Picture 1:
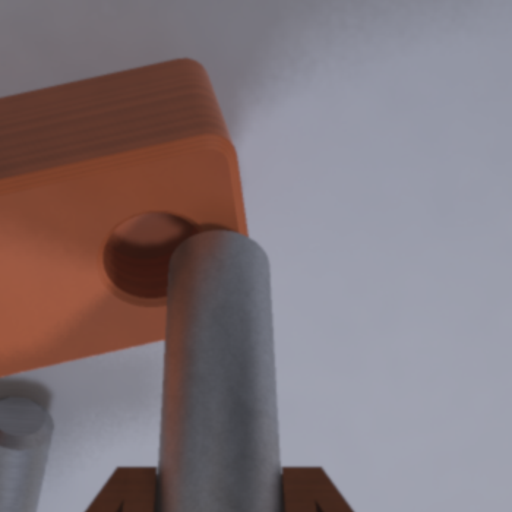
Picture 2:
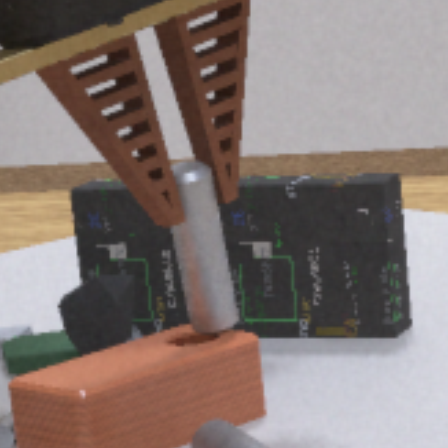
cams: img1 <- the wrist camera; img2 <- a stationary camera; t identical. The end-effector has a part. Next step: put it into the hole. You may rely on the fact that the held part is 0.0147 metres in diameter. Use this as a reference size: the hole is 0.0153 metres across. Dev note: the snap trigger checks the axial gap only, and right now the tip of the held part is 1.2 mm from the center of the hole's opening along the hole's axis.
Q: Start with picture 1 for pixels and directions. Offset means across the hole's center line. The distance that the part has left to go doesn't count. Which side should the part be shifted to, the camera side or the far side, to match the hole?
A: The camera side, 1.6 mm.
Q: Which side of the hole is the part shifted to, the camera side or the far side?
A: The far side, 1.6 mm.
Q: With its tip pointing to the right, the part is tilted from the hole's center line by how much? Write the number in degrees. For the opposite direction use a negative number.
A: 11
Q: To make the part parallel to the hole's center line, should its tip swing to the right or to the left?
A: left
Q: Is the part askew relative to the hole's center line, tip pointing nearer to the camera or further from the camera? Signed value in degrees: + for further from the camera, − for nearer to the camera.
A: -5
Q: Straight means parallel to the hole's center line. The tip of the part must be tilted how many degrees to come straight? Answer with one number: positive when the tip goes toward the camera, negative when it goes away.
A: -5°
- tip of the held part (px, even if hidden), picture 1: [219, 260]
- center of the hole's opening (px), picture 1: [155, 261]
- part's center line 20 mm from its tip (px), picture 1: [219, 364]
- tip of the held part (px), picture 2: [215, 328]
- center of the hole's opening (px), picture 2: [191, 338]
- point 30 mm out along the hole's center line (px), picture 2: [180, 240]
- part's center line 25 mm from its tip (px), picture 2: [201, 251]
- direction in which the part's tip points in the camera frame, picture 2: [0.15, 0.86, 0.48]
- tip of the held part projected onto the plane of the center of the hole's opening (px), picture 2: [216, 331]
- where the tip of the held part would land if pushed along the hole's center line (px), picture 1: [218, 255]
